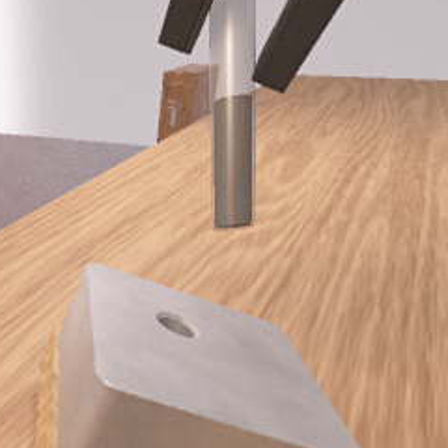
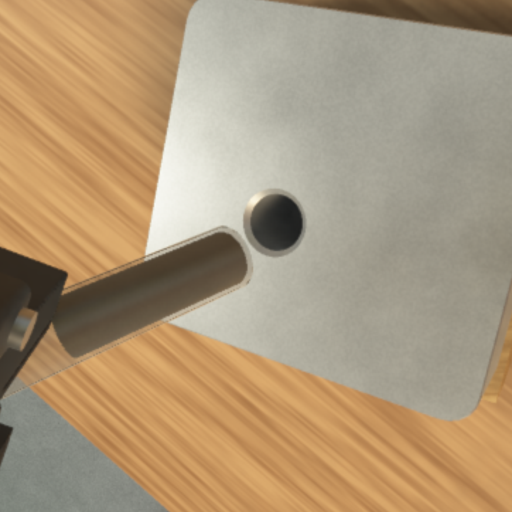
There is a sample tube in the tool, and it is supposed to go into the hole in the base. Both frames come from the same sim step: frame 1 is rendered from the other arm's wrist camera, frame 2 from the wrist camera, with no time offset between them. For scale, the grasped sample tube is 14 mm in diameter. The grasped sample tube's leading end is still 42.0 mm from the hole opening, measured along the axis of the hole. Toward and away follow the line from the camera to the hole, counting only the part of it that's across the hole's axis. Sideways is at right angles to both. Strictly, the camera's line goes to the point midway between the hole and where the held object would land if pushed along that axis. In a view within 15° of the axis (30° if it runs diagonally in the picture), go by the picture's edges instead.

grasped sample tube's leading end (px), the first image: (233, 229)
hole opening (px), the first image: (178, 324)
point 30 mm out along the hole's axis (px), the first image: (215, 253)
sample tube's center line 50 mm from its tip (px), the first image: (232, 67)
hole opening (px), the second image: (273, 222)
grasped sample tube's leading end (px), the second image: (234, 255)
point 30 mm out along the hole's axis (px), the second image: (223, 231)
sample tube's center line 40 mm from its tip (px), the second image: (64, 328)
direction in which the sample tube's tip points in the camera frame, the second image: [0.77, -0.32, 0.55]
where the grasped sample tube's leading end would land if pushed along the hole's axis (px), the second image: (304, 238)
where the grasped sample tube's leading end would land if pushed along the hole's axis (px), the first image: (177, 334)

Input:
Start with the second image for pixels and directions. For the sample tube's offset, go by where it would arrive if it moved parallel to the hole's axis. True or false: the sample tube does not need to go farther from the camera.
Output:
False

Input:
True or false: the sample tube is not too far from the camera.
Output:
True

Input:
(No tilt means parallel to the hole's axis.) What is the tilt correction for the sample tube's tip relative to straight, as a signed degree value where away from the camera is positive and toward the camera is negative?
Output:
+31°

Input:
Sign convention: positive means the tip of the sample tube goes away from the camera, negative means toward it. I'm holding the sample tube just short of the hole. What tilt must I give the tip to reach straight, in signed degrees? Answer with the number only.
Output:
31

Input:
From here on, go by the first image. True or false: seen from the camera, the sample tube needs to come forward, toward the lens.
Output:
False

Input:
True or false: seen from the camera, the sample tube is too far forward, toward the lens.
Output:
True
